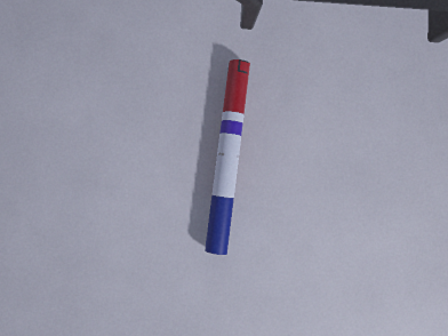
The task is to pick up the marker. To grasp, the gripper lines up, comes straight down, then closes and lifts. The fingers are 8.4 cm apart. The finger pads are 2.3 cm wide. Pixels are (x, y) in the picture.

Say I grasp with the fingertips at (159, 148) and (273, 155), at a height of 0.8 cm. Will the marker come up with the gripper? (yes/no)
yes
